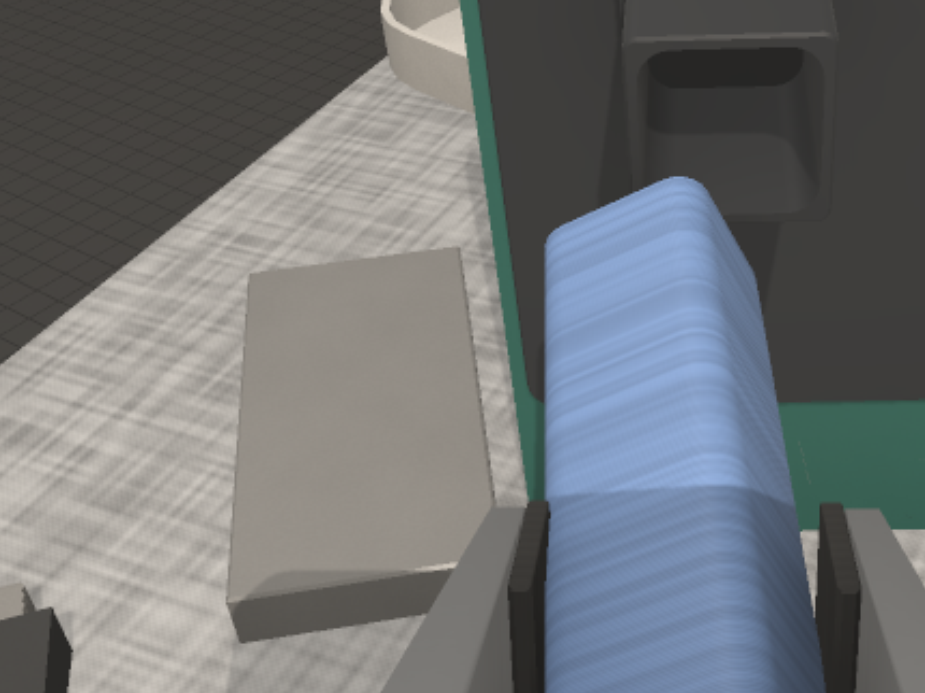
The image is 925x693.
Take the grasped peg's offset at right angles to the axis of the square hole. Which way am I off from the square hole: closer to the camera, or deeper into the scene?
Deeper into the scene.
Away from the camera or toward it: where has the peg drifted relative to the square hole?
Away from it
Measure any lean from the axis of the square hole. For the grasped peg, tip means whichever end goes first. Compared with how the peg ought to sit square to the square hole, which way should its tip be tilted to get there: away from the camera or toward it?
Away from the camera
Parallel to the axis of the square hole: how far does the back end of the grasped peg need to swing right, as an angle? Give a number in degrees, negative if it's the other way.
-4
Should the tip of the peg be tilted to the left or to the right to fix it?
The tip should be tilted to the right.
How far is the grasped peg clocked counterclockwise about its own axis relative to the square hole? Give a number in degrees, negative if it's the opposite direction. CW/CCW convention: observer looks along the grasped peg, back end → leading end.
24
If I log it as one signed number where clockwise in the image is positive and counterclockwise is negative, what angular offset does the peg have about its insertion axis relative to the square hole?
-24°
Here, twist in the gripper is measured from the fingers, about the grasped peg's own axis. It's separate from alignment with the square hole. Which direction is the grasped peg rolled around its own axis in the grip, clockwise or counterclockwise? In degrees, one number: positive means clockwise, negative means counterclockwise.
-26
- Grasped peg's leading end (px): [652, 267]
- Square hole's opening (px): [730, 135]
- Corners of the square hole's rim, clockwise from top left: [634, 51], [826, 46], [819, 212], [643, 216]
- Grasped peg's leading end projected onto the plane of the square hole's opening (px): [652, 247]
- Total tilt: 6 degrees
